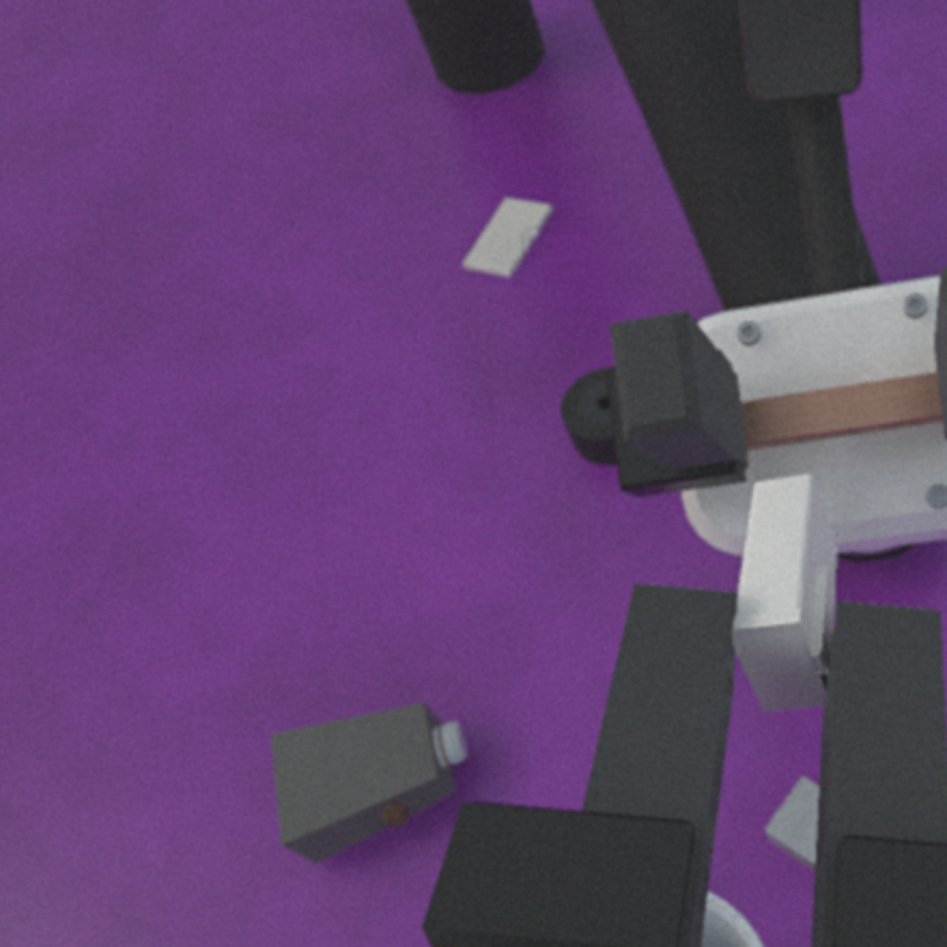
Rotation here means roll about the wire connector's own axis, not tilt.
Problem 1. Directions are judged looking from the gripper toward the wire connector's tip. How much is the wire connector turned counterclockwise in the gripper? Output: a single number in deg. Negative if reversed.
18
